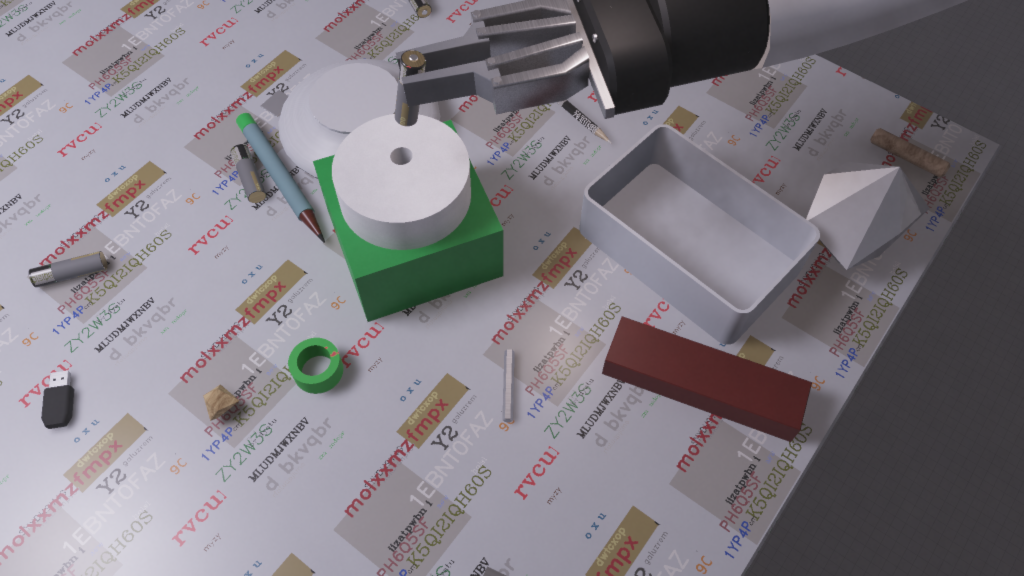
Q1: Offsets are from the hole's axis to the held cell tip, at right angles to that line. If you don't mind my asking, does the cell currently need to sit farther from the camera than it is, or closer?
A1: farther
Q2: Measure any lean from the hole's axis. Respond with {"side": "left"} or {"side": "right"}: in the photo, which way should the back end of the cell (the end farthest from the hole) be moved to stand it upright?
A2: {"side": "left"}
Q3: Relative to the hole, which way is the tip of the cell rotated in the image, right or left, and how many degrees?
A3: Left, 10 degrees
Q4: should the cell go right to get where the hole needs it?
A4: no
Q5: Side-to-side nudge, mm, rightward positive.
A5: -6.7 mm
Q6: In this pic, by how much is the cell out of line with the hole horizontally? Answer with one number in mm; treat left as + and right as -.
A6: -6.7 mm
